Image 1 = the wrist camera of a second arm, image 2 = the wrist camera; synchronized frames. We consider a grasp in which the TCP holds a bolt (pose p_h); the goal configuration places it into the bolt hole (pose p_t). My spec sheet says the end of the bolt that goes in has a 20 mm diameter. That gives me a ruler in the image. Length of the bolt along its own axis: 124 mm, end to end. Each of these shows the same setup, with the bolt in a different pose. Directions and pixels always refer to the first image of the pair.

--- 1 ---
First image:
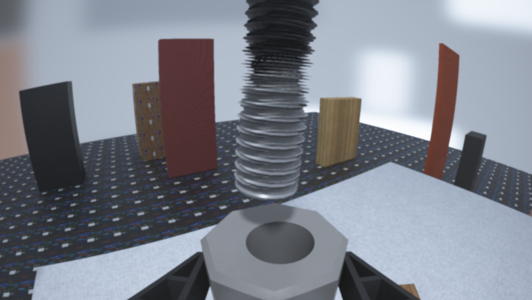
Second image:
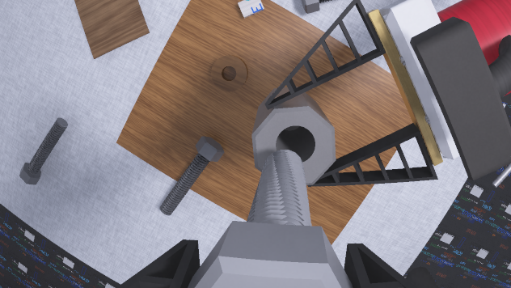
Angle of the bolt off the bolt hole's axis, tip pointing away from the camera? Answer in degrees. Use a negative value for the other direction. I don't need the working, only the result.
0.0

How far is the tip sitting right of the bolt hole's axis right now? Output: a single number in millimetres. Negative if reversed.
-4.3

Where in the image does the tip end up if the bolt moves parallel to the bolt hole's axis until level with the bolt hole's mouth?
(266, 223)

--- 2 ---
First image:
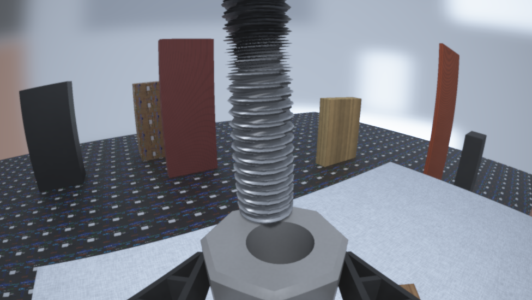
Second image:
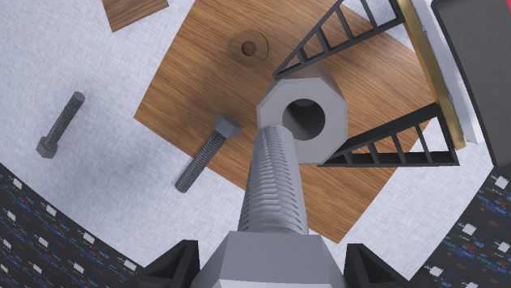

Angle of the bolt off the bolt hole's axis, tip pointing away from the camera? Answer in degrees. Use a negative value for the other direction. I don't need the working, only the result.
4.1

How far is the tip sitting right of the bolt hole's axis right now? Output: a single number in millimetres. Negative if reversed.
-4.6

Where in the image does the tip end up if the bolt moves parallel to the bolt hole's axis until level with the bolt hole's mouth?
(266, 210)

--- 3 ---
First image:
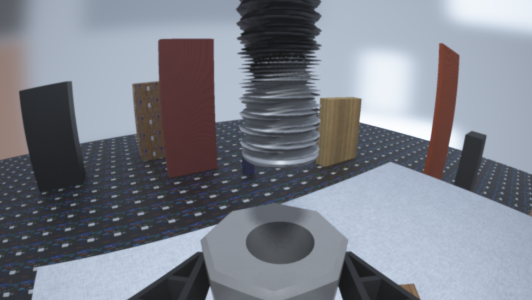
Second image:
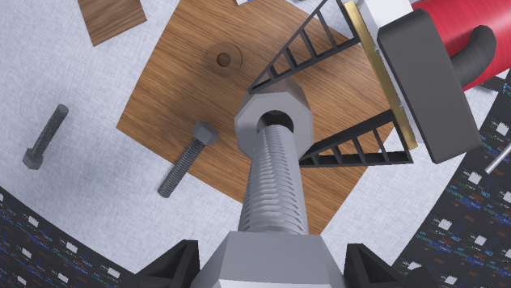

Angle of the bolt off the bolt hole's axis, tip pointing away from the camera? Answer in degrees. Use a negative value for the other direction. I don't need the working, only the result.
-0.1

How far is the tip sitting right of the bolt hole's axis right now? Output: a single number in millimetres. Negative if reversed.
-0.2

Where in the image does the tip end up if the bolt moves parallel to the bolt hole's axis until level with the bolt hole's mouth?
(279, 240)
